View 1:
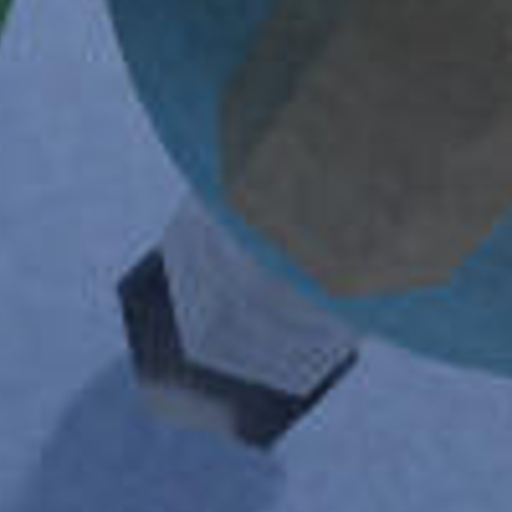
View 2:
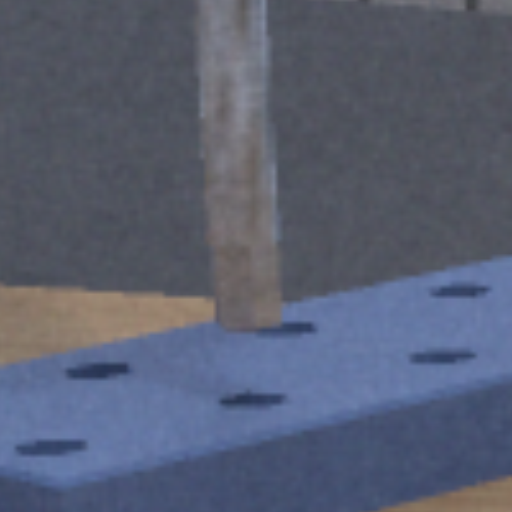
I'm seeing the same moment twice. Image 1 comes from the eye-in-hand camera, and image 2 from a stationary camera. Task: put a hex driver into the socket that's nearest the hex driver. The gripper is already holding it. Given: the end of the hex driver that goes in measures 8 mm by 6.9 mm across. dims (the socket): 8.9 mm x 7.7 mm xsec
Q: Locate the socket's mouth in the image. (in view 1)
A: (237, 322)
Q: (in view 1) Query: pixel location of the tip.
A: (272, 278)
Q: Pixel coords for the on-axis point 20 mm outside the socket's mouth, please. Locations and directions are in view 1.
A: (324, 210)
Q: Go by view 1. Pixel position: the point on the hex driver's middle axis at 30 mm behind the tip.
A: (426, 79)
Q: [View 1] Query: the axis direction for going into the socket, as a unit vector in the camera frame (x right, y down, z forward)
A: [-0.20, 0.40, 0.90]
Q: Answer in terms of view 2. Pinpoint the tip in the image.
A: (249, 327)
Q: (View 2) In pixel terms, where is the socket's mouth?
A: (253, 400)
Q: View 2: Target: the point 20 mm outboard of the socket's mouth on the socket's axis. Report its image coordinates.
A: (243, 227)
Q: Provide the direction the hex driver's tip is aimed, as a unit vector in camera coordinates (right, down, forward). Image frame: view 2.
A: [0.04, 0.97, 0.22]
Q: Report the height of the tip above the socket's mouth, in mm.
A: 8.5 mm
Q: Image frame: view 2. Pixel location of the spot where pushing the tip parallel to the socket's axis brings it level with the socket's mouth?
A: (253, 400)
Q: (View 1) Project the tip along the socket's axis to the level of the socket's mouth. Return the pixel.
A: (237, 322)
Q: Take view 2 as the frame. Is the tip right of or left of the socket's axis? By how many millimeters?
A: 0.0 mm
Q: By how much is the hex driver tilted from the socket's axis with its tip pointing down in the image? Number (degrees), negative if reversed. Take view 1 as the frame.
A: 0
